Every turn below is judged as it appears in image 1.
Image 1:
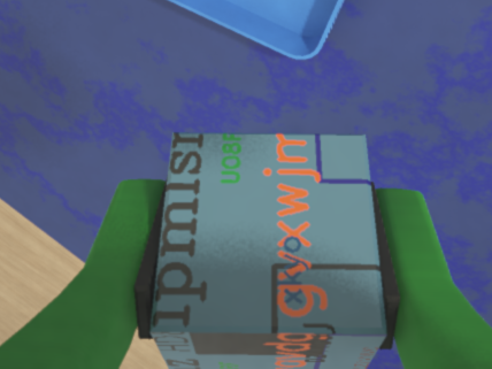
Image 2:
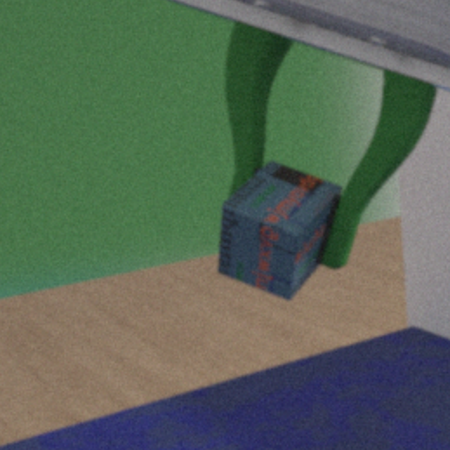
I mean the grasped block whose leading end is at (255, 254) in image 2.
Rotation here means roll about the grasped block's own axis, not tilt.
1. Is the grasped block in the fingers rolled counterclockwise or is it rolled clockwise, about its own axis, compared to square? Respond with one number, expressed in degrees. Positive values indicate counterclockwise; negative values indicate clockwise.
+2
